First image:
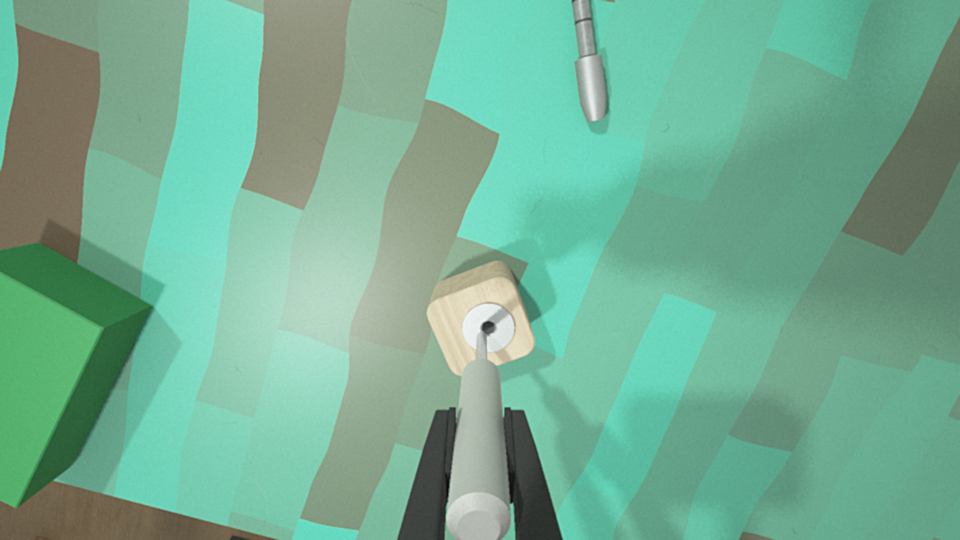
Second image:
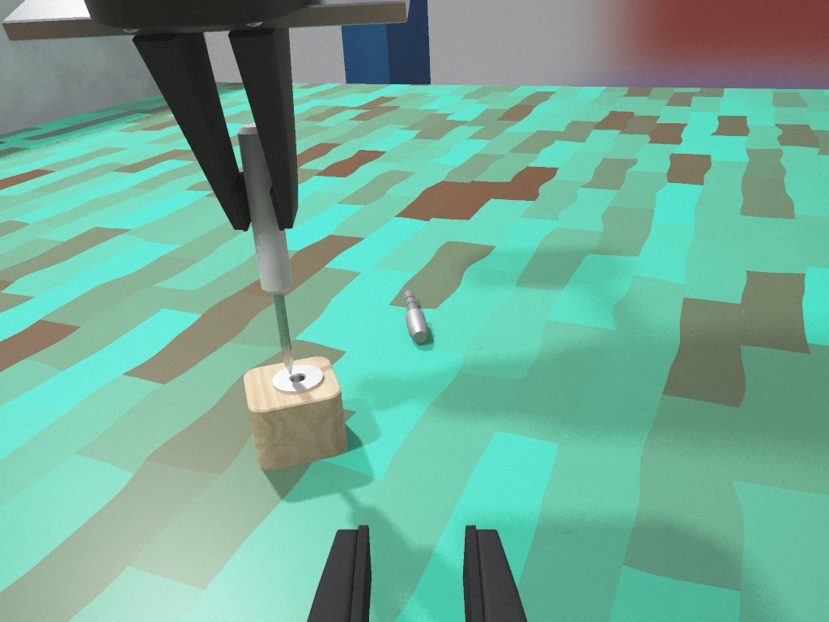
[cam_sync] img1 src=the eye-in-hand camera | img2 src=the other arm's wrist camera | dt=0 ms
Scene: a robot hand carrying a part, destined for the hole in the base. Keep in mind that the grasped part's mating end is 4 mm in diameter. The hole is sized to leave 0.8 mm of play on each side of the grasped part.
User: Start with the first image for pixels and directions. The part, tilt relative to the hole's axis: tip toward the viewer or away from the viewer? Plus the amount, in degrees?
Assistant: Away, 2 degrees

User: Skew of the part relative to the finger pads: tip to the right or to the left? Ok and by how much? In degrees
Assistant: Right, 1 degree

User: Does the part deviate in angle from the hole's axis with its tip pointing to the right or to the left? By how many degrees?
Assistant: 0 degrees
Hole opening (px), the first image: [488, 328]
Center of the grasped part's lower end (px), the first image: [481, 331]
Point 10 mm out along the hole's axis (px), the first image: [488, 338]
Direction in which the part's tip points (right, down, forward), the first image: [0.01, -0.22, 0.97]
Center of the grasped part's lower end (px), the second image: [290, 374]
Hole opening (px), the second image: [297, 377]
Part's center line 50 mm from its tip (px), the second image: [272, 256]
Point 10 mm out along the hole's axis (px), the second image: [294, 355]
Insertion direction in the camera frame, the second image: [0.05, 0.90, 0.44]
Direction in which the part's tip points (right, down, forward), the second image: [0.06, 0.91, 0.41]
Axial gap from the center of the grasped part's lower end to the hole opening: 2 mm
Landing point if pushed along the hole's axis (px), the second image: [290, 378]
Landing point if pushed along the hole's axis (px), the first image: [481, 329]

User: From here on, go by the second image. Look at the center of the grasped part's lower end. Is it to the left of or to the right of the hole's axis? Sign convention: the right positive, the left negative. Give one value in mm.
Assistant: -3
